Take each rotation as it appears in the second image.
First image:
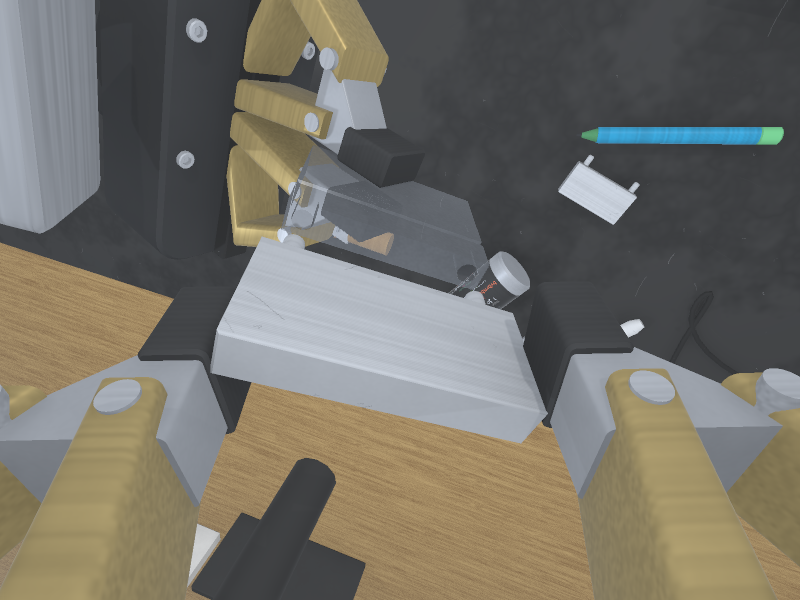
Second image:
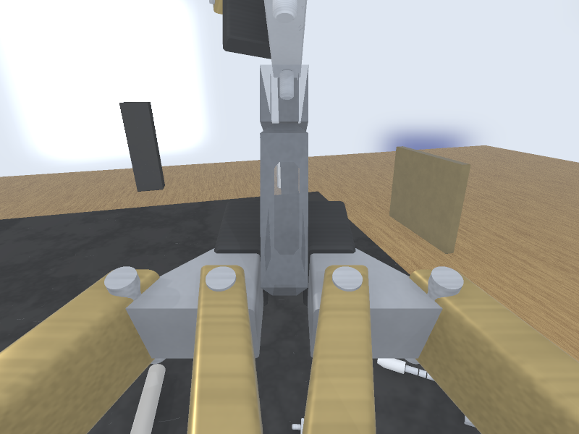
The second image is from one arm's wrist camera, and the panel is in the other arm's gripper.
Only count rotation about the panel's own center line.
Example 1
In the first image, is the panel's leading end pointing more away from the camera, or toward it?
away
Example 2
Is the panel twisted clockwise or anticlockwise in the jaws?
anticlockwise
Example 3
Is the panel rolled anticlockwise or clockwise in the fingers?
anticlockwise
